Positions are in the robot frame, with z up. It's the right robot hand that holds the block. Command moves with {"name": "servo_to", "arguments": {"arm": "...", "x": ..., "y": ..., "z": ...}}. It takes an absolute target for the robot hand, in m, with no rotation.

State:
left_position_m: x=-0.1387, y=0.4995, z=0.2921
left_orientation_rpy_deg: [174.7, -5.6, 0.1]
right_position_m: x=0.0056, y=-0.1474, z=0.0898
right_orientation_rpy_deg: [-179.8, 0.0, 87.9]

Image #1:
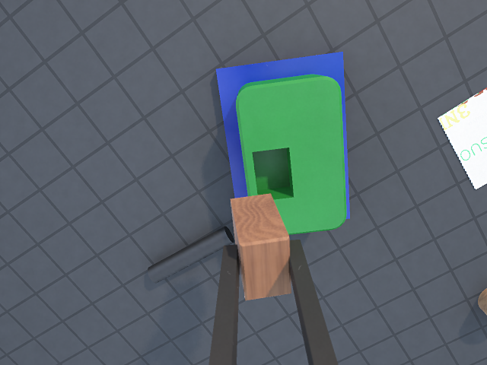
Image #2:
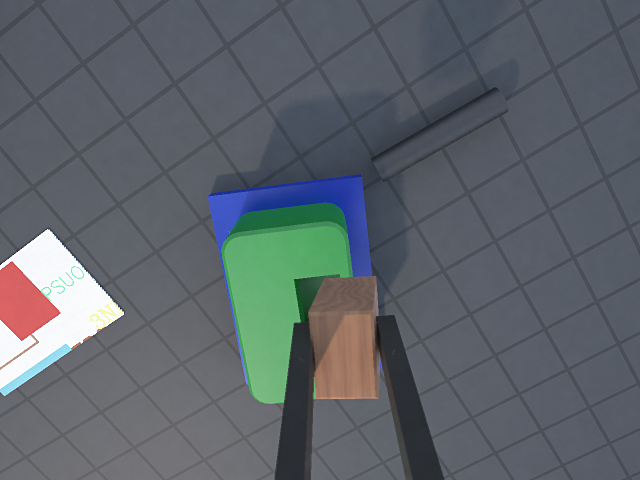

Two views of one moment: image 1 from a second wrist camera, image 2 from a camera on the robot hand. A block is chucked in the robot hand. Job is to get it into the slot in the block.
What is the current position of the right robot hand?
x=0.0056, y=-0.1474, z=0.0898
